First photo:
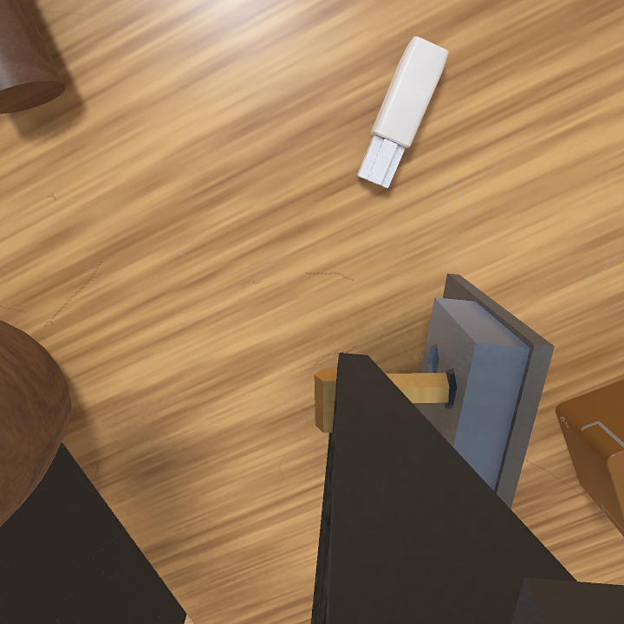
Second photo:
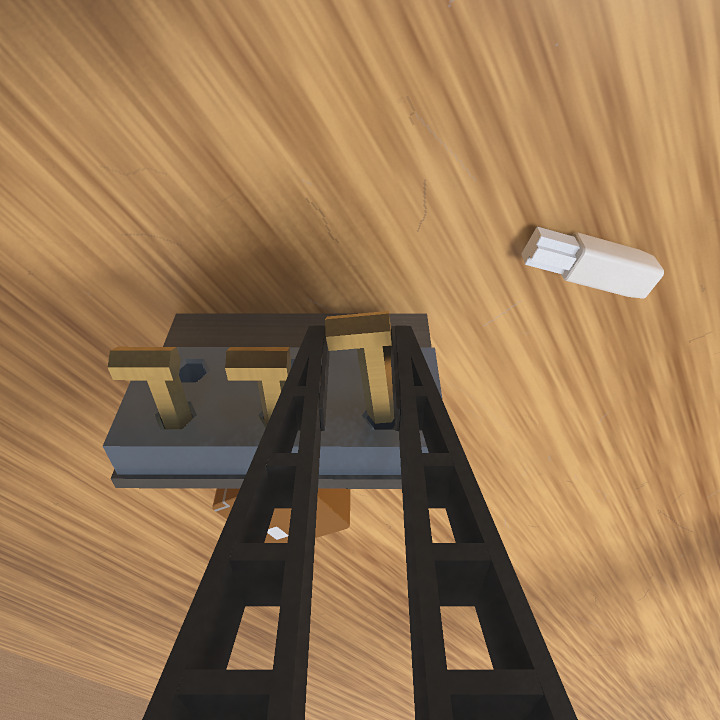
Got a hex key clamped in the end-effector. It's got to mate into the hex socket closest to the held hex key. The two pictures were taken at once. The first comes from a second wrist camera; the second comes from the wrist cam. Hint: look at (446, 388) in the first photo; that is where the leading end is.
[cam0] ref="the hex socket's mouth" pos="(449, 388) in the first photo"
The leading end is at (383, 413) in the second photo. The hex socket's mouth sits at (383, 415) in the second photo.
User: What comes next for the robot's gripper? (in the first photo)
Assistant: Tilt the hex key's rear end 6° up in the image and 3° closer to the camera, pivoting on its leading end. Then slide it straight in.

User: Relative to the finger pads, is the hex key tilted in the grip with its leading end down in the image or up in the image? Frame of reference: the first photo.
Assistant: Up

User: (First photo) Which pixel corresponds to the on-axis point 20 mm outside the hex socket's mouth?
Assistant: (378, 382)

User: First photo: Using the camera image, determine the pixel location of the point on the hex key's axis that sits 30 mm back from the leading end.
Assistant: (340, 389)

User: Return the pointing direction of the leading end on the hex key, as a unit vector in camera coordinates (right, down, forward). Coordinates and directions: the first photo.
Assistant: [1.00, -0.02, -0.02]

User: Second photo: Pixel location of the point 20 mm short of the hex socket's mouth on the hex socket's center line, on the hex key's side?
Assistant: (385, 367)

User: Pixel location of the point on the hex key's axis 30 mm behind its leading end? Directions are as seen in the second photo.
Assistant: (373, 337)

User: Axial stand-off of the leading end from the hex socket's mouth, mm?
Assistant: 0.6 mm

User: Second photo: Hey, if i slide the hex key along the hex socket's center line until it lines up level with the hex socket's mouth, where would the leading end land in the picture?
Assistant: (383, 415)

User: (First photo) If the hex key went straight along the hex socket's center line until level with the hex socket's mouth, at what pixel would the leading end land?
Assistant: (449, 388)
